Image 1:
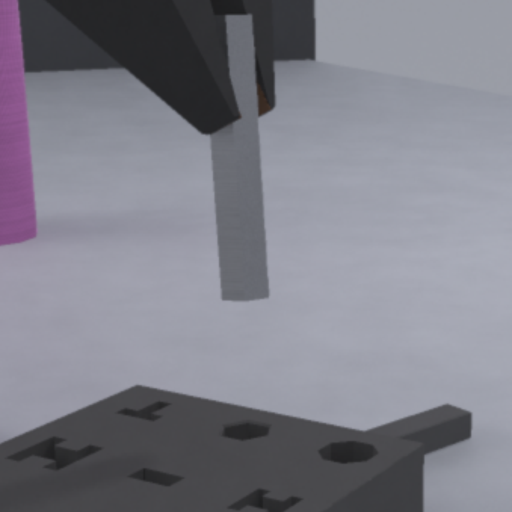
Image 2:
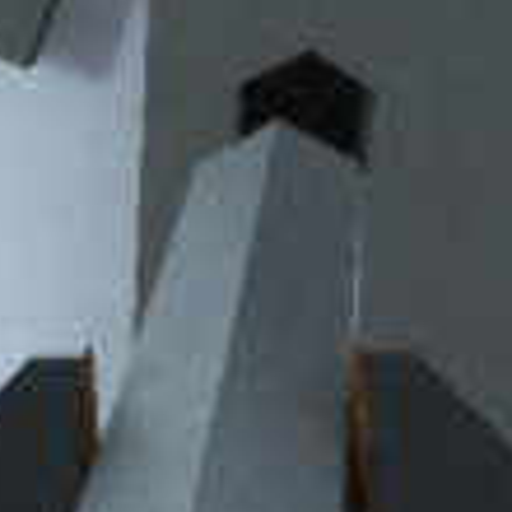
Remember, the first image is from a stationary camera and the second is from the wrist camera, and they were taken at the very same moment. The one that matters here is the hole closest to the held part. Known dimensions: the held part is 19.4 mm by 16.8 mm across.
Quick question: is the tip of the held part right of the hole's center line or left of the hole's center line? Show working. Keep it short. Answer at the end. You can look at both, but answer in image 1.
Leading end at [245, 296], hole at [245, 430]
Gap along the axis ≈ 50.6 mm
Pushed straight in, it lands at [250, 426]
Its miss has a component of 4.8 px right
Scale that way ≈ 2.72 px/mm
Offset = 4.8 / 2.72 = 1.8 mm
So: right

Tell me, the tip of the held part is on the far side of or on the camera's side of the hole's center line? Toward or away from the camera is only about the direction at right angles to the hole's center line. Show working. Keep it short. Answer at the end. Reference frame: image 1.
Leading end at [245, 296], hole at [245, 430]
Gap along the axis ≈ 50.6 mm
Pushed straight in, it lands at [250, 426]
Its miss has a component of 2.9 px away from the camera
Scale that way ≈ 0.96 px/mm
Offset = 2.9 / 0.96 = 3.0 mm
So: far side

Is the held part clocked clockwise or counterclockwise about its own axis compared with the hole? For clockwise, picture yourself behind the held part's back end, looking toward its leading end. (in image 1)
counterclockwise

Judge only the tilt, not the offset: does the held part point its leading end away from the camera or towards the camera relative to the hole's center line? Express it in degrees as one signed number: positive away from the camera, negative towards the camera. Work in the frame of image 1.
-5

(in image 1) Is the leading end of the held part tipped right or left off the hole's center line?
right

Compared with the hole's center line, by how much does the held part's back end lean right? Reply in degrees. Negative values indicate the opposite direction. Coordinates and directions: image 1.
-2
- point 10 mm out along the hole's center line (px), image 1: [244, 404]
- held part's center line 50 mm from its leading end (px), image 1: [236, 158]
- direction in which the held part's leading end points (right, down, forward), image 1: [0.02, 0.98, 0.21]
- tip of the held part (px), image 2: [279, 210]
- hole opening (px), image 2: [305, 127]
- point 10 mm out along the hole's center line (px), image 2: [307, 140]
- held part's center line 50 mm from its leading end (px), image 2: [247, 382]
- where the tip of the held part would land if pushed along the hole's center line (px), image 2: [277, 128]

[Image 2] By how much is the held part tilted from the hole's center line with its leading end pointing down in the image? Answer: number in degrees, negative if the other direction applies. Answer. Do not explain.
-4

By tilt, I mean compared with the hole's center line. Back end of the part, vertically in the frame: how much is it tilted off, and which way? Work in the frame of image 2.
4°, down
